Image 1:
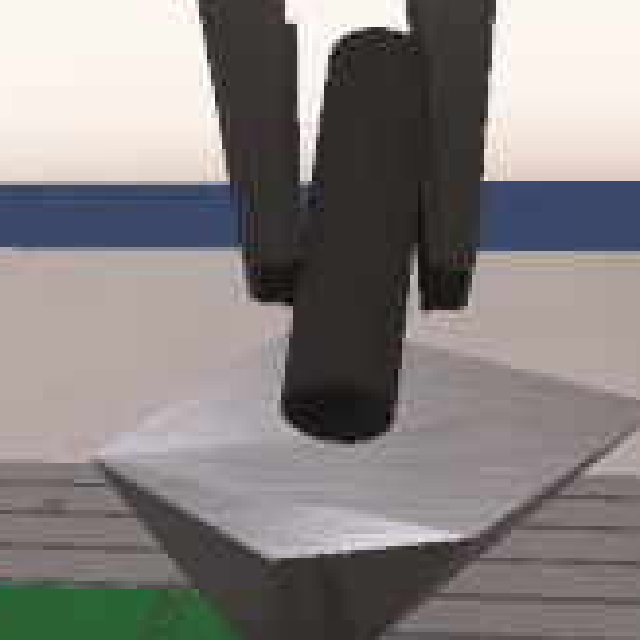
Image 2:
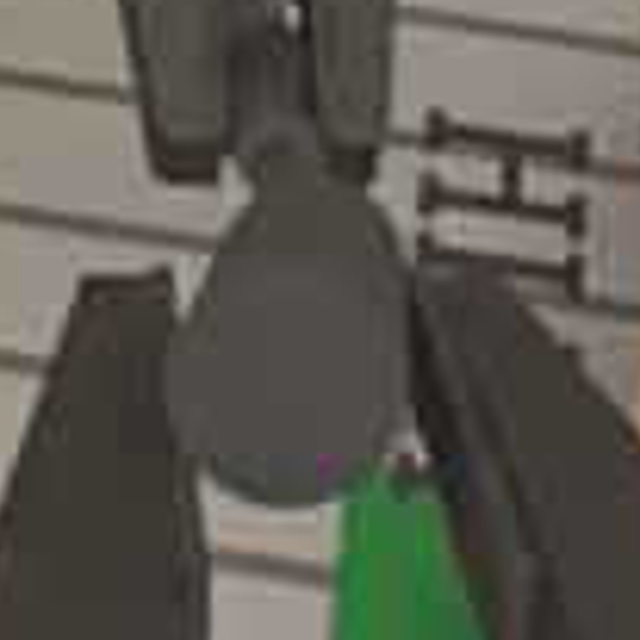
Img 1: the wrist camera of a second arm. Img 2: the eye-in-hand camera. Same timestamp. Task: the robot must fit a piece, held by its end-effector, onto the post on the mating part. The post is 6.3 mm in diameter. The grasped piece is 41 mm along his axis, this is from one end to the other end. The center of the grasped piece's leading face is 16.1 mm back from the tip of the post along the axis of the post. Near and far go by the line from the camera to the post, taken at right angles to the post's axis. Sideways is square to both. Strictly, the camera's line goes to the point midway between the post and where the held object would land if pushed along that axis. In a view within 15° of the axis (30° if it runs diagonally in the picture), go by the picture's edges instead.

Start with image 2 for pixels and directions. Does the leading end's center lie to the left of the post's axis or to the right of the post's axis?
Left
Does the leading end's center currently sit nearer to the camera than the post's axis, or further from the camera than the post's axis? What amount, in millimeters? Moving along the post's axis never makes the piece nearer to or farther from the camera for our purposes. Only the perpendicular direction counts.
2.4 mm nearer
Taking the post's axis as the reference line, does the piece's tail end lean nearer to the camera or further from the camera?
Nearer
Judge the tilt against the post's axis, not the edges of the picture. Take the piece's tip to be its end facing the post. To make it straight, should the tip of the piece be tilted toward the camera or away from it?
The tip should be tilted 15° toward the camera.
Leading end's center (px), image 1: [337, 414]
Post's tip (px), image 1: [330, 569]
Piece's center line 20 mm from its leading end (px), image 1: [359, 233]
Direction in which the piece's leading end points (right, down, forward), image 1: [-0.14, 0.88, -0.46]
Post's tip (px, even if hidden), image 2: [304, 210]
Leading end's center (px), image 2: [312, 269]
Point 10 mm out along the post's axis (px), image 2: [330, 262]
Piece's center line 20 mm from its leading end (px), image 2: [301, 319]
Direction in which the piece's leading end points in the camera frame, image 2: [0.12, -0.05, 0.99]
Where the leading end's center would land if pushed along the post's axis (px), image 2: [272, 183]
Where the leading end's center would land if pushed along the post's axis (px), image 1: [355, 556]
